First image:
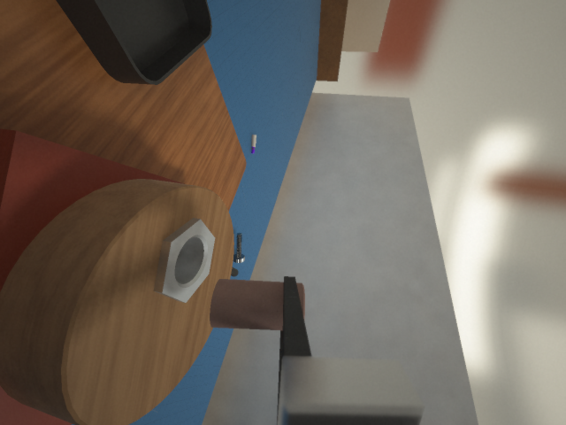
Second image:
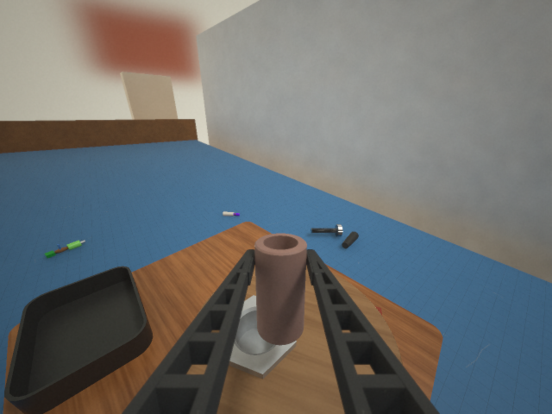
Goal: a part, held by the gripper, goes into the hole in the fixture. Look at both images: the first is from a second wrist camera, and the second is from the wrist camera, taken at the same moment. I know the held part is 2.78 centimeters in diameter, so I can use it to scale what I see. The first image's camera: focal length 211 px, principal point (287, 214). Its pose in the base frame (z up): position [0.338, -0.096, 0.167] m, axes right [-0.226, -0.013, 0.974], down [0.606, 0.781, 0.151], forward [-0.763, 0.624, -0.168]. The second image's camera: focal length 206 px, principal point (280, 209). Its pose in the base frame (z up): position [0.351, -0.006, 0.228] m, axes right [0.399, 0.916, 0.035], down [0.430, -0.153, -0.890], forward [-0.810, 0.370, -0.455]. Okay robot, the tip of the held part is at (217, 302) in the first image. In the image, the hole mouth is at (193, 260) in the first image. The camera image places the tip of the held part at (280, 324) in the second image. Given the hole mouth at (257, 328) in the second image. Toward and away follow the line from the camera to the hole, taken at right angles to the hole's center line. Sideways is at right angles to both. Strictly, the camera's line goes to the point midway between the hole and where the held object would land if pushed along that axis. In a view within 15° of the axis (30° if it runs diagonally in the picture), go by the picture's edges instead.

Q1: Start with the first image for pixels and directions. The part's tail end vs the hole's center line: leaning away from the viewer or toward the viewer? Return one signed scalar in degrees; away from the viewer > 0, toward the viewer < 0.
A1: 9
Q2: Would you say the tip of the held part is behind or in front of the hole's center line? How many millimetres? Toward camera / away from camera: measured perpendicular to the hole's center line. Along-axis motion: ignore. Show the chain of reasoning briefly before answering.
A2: The first image: tip at (217, 302), hole at (193, 260)
The second image: tip at (280, 324), hole at (257, 328)
Let g be the gap along the axis, d the offset away from the first image's camera, and s the offset downward in the first image
s ≈ 21.3 mm
In the first image it looks 20.8 mm out along the axis: 0.86 g + 0.51 d - 0.04 s = 20.8
In the second image it looks 13.7 mm across the axis (right is positive): 0.7 d + 0.71 s = 13.7
Solving: g = 26.4 mm, d = -2.0 mm
Answer: In front, 2.0 mm
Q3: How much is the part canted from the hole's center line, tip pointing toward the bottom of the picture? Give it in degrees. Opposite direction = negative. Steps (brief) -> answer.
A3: Tip at (217, 302)
50 mm back along its center line: (297, 305)
If it were straight, that would be at (296, 321)
The difference has a component of 14.4 px toward the top of the picture
At about 1.81 px/mm, that's 14.4 / 1.81 = 8.0 mm
Its tail end leans asin(8.0 / 50) = 9° that way, so its tip points toward the bottom of the picture
Answer: 9
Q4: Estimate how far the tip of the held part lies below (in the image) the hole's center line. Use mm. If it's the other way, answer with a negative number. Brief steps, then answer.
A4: Tip at (217, 302), hole at (193, 260)
Gap along the axis ≈ 26.4 mm
Pushed straight in, it lands at (179, 293)
Its miss has a component of 34.8 px toward the bottom of the picture
Scale that way ≈ 1.63 px/mm
Offset = 34.8 / 1.63 = 21.3 mm
Answer: 21.3
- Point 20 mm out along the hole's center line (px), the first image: (220, 266)
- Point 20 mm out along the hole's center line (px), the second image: (256, 309)
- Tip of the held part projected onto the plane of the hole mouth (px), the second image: (279, 350)
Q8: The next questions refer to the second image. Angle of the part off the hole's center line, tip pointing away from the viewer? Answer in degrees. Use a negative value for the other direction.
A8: -13
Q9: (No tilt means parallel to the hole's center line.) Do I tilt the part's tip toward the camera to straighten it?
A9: No.
